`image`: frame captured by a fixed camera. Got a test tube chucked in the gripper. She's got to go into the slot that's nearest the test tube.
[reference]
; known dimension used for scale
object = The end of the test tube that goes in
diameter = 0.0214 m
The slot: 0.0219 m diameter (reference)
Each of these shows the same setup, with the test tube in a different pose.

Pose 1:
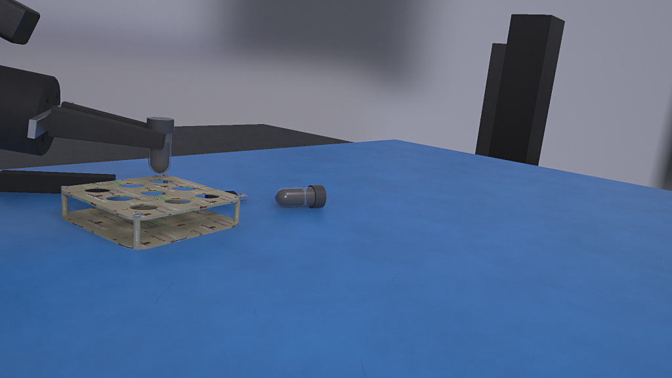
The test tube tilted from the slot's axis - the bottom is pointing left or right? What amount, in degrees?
0°
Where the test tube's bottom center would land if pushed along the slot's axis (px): x=159, y=180
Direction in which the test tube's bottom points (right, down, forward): [-0.09, 0.97, 0.22]

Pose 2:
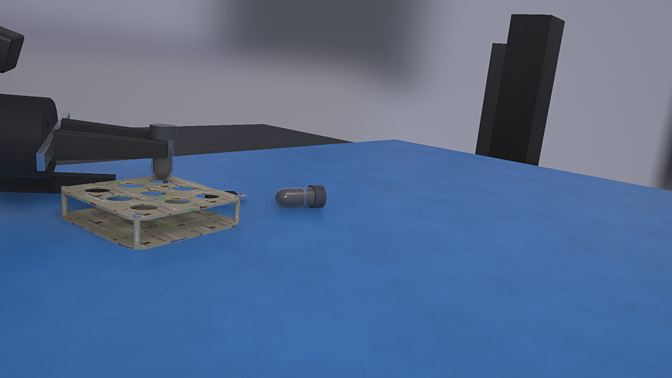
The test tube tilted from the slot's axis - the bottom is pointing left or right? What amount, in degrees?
0°
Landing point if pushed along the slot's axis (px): x=161, y=180
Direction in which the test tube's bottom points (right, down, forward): [-0.09, 0.98, 0.20]

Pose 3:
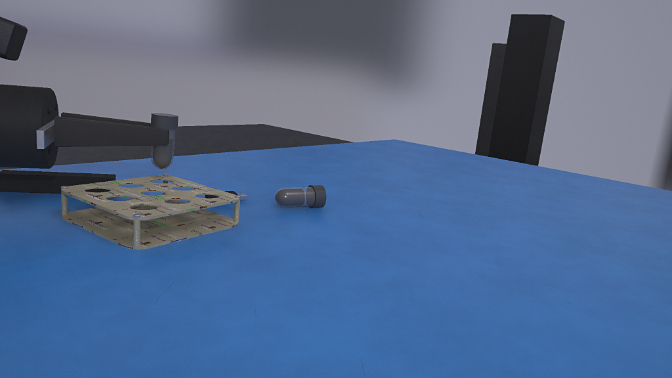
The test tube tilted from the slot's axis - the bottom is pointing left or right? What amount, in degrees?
Left, 2°
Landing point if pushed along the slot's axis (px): x=161, y=179
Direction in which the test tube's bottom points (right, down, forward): [-0.13, 0.97, 0.20]

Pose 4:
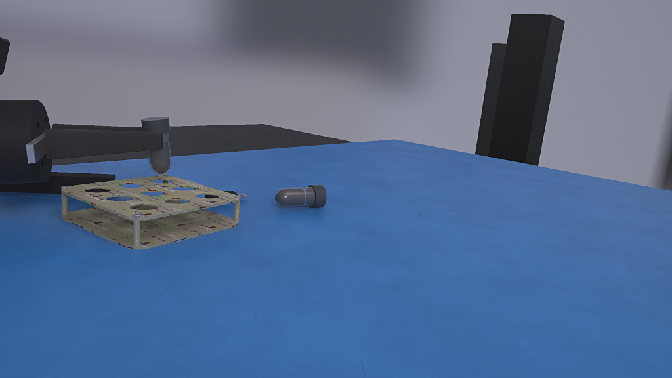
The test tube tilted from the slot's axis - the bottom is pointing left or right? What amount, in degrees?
Right, 8°
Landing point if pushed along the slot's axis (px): x=161, y=181
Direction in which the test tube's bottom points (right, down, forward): [0.03, 0.96, 0.27]

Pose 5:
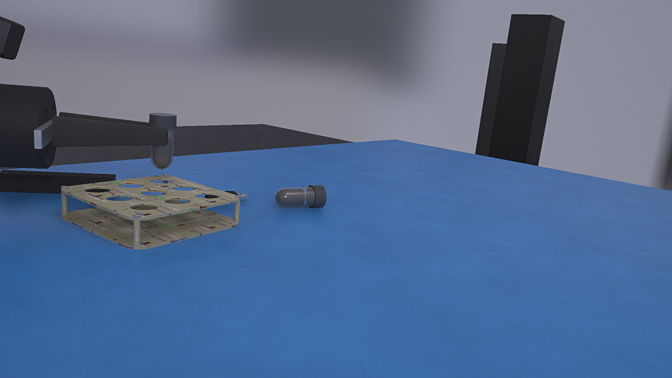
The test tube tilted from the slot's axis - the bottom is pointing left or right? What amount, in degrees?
0°
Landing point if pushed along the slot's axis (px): x=161, y=180
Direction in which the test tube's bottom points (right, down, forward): [-0.10, 0.97, 0.22]

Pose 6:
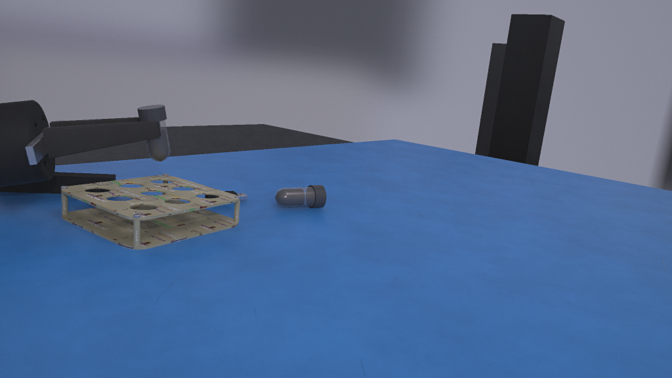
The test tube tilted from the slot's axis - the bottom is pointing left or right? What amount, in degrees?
Right, 11°
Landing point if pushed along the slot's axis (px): x=160, y=179
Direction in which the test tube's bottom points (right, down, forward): [0.07, 0.95, 0.32]

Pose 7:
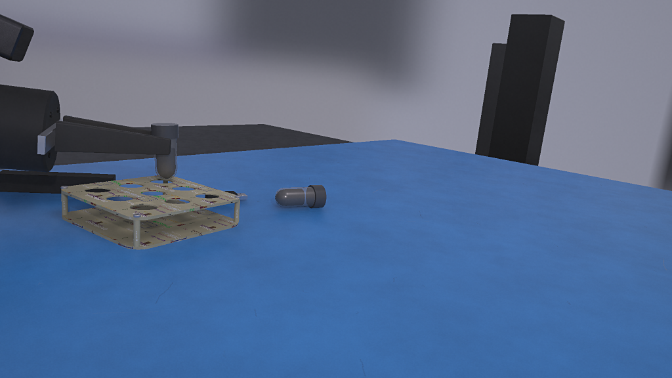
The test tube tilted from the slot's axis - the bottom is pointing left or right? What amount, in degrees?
Right, 3°
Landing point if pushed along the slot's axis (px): x=166, y=181
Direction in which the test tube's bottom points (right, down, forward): [-0.04, 0.97, 0.23]
